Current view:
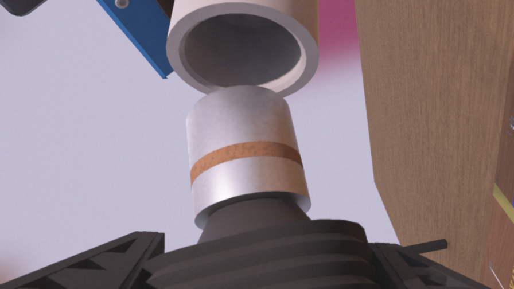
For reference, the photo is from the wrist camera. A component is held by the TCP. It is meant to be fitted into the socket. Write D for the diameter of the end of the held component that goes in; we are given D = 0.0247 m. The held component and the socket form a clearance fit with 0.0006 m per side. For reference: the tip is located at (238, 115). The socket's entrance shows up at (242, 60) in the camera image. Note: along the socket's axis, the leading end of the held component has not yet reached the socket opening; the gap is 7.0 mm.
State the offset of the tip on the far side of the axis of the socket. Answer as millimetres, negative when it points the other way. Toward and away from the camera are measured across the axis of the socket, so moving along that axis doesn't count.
11.8
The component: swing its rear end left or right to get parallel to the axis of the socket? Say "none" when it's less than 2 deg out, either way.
left
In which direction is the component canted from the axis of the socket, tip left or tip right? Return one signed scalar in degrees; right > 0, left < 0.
-12
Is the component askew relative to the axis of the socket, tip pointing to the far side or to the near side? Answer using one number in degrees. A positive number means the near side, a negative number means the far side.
-2
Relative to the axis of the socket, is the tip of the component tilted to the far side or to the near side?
far side
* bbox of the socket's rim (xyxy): [183, 17, 301, 94]
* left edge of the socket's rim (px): (183, 54)
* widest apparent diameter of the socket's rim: 118 px
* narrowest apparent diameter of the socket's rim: 77 px
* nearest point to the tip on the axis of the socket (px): (240, 86)
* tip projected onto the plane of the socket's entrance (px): (240, 91)
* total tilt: 12 deg
